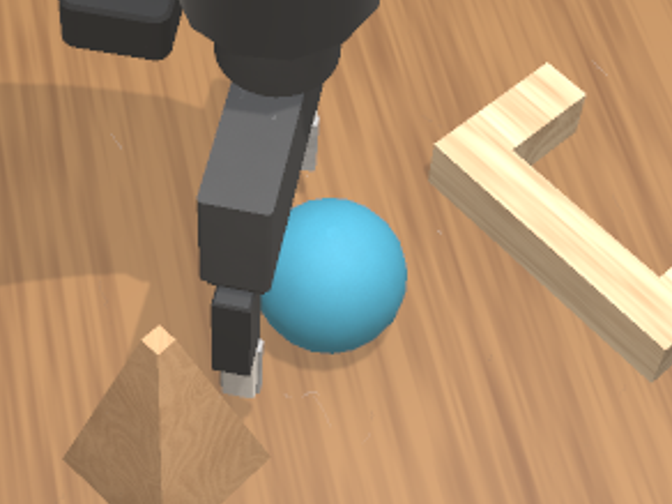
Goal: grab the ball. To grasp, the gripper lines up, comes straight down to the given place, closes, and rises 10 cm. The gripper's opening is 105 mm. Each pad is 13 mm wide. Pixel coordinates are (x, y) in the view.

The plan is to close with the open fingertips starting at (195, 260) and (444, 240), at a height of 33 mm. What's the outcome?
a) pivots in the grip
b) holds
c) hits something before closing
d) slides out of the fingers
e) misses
b
